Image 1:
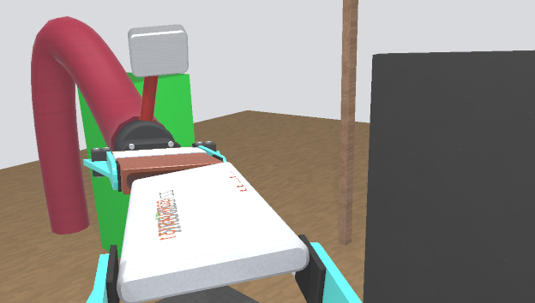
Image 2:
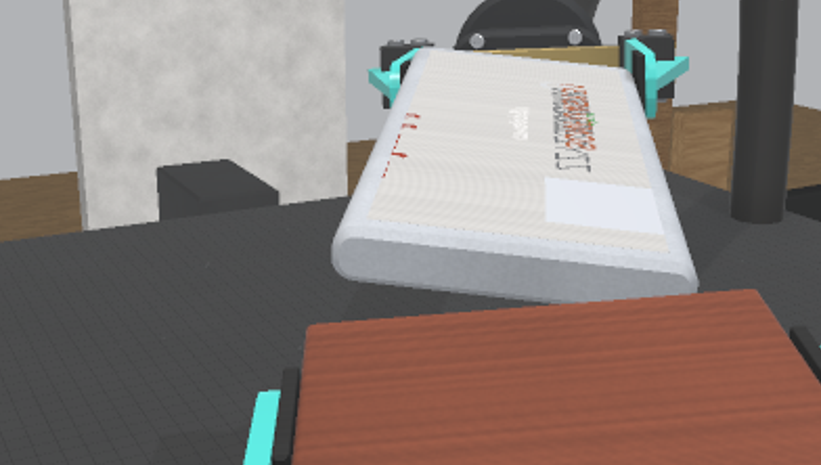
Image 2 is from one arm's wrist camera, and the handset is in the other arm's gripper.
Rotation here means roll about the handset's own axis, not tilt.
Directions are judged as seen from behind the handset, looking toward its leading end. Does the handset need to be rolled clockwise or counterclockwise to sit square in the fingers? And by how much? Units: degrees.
9 deg clockwise
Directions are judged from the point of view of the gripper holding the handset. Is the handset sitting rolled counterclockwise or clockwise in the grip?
Counterclockwise
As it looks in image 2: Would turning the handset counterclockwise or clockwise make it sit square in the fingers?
Counterclockwise
